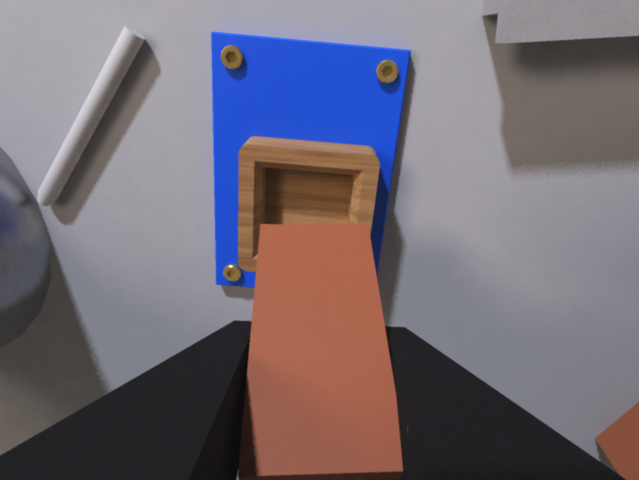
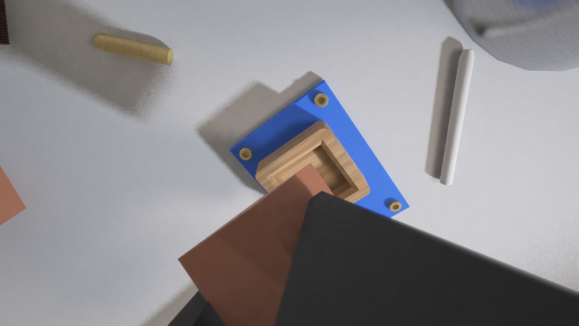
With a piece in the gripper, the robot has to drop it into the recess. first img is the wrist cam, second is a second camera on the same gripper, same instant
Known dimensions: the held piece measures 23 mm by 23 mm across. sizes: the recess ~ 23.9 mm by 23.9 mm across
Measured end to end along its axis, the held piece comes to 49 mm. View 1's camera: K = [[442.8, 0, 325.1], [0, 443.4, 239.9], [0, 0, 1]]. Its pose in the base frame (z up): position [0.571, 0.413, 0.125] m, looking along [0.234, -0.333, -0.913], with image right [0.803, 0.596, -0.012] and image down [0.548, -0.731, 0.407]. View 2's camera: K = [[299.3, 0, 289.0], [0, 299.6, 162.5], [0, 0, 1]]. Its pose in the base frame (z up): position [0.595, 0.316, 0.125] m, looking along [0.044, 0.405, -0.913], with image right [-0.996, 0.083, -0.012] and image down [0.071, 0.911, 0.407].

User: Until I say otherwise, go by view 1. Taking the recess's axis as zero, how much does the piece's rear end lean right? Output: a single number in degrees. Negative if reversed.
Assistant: 6
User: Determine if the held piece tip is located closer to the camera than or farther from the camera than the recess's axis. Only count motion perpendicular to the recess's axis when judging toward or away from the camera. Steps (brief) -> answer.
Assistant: View 1: tip at [313, 260], recess at [305, 216]
View 2: tip at [304, 206], recess at [313, 183]
Let g be the gap along the axis, d the offset away from view 1's camera, and s the offset to the right in view 1
s ≈ 3.2 mm
In view 1 it looks 9.8 mm out along the axis: 0.36 g + 0.93 d - 0.03 s = 9.8
In view 2 it looks 7.6 mm out along the axis: 0.47 g - 0.79 d + 0.39 s = 7.6
Solving: g = 19.0 mm, d = 3.3 mm
=> farther
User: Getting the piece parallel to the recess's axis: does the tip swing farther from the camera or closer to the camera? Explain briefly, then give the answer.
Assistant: If it were straight, the piece would be seen about 27° from end-on
It's seen about 47° from end-on
Its rear end leans 47 - 27 = 20° farther from the camera, so its tip points closer to the camera
=> farther
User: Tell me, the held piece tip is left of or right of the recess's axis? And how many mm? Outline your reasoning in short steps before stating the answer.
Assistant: Tip at [313, 260], recess at [305, 216]
Gap along the axis ≈ 19.0 mm
Pushed straight in, it lands at [315, 229]
Its miss has a component of 11.7 px right
Scale that way ≈ 3.72 px/mm
Offset = 11.7 / 3.72 = 3.1 mm
=> right, 3.1 mm
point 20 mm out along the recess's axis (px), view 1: [300, 248]
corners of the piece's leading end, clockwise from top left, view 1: [260, 224], [368, 224], [357, 291], [265, 292]
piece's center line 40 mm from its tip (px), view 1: [319, 436]
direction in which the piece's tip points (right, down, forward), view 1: [-0.04, -0.70, 0.71]
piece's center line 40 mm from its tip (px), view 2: [262, 258]
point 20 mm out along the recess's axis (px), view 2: [316, 210]
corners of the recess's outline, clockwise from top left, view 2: [273, 178], [320, 146], [352, 189], [306, 217]
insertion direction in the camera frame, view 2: [0.01, -0.41, 0.91]
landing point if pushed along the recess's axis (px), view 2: [302, 181]
